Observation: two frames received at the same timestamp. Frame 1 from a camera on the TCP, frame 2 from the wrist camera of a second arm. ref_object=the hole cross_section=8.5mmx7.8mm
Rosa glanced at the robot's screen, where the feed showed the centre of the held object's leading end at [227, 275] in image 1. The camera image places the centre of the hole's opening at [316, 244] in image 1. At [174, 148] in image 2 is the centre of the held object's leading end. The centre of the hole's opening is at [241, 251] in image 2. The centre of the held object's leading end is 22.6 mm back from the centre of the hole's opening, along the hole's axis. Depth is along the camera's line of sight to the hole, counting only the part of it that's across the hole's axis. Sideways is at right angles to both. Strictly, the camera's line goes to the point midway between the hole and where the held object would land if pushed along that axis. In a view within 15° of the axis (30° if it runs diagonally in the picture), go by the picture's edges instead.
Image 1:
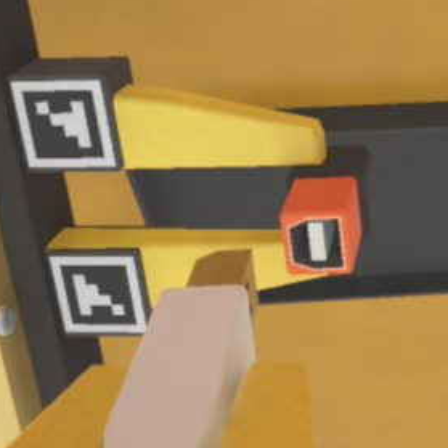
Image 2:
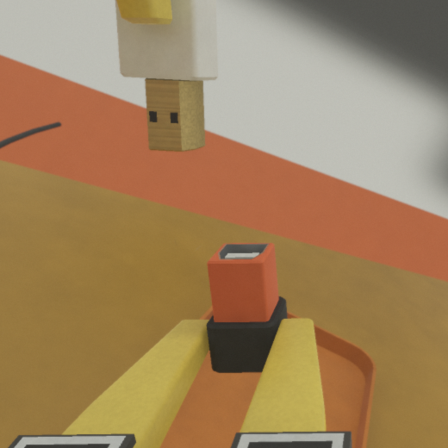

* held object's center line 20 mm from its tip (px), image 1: [197, 371]
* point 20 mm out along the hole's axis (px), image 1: [294, 312]
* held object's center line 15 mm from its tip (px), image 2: [170, 60]
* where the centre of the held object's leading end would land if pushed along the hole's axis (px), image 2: [190, 267]
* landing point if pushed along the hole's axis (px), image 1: [261, 202]
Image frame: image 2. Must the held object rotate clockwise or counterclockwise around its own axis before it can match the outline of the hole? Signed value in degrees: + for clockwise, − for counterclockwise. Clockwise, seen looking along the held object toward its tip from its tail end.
-1.6
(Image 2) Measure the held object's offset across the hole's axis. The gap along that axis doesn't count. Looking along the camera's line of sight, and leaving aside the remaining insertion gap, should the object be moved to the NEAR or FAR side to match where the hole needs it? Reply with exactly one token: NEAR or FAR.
FAR
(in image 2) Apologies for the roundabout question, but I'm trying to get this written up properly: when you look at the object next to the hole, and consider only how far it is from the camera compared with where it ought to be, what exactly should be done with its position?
Move it farther from the camera
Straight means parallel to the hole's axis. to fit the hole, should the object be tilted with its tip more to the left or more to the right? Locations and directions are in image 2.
right
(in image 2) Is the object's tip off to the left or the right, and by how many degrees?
The left, 4.3°
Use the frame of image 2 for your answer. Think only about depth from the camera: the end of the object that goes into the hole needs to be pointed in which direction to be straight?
Away from the camera
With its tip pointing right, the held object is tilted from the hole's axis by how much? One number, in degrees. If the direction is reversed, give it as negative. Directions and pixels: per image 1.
-4.4
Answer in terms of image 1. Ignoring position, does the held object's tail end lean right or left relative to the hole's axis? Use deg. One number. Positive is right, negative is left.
+4.4
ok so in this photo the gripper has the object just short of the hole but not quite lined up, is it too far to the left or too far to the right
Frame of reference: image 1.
too far to the left
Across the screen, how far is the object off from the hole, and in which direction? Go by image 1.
10.0 mm to the left
